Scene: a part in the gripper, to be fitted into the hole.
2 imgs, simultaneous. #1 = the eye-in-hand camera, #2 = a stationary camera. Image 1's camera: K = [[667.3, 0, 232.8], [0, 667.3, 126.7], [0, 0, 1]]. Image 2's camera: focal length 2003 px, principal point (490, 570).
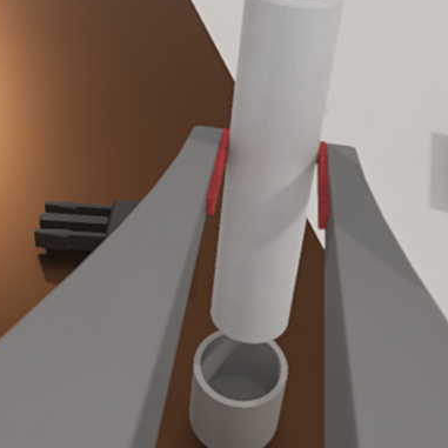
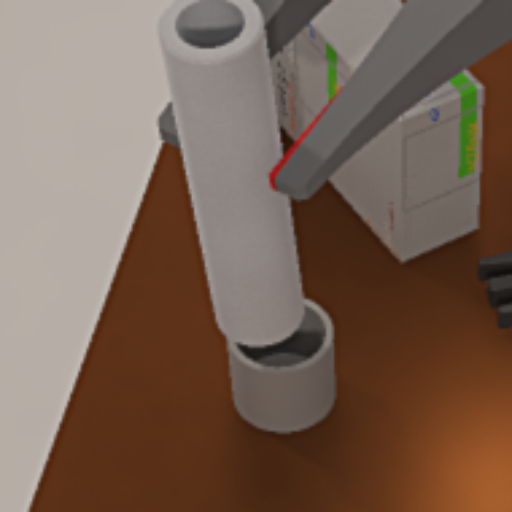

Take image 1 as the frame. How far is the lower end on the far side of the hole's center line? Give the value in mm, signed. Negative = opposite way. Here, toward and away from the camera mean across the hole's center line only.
6.0
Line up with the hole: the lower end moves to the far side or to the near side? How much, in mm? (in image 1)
6.0 mm to the near side
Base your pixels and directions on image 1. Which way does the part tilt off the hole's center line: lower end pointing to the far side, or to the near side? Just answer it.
Near side
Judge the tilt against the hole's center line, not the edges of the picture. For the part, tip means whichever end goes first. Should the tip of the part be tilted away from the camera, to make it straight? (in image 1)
Yes
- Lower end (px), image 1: (249, 314)
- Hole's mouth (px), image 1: (240, 365)
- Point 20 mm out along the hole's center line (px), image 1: (248, 310)
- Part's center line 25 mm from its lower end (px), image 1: (261, 232)
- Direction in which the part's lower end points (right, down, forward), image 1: [-0.10, 0.88, 0.46]
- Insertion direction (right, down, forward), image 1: [-0.09, 0.83, 0.54]
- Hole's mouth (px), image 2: (280, 332)
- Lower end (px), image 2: (260, 311)
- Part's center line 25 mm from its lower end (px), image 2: (246, 234)
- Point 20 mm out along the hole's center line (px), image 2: (275, 269)
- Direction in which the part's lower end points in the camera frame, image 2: [0.01, 0.52, 0.85]
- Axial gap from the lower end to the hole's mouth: 12.1 mm
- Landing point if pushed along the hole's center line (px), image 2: (263, 349)
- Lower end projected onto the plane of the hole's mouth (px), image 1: (244, 346)
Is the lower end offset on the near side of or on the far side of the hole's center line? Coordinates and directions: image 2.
Near side
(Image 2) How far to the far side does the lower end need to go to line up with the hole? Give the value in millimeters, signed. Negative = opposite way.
4.5
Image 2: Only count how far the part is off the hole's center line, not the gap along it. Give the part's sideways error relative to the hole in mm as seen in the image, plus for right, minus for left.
-4.0 mm
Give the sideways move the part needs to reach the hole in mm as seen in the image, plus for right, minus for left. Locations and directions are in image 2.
+4.0 mm
